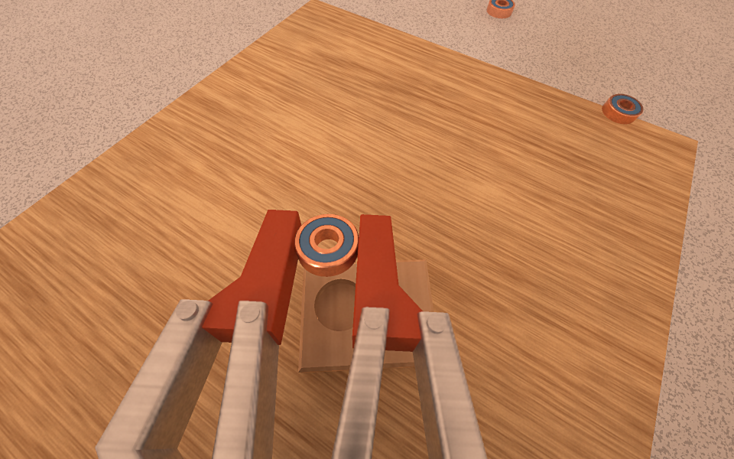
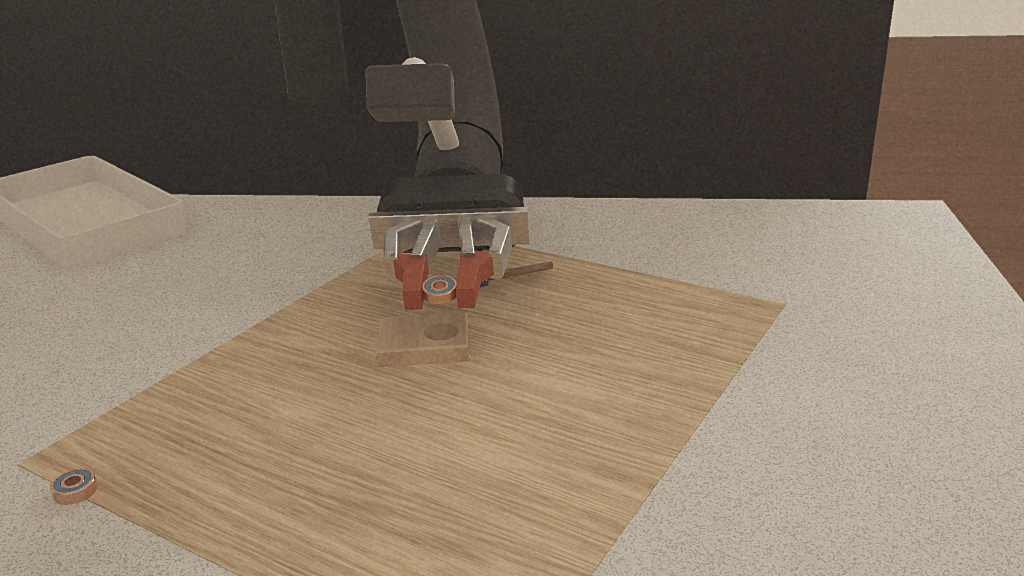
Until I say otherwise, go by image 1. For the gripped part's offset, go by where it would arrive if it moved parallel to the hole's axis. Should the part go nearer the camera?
Yes
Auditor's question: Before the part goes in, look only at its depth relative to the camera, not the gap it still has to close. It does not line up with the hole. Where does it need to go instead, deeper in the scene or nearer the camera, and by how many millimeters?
Nearer the camera, 10.7 mm
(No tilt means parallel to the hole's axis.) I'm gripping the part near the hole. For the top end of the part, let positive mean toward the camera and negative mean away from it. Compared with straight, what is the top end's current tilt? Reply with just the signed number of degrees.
-8
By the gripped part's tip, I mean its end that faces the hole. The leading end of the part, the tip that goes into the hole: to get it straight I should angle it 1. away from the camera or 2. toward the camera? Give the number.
1
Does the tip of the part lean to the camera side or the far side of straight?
It leans to the camera side, by 8°.
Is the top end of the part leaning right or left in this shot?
Right.
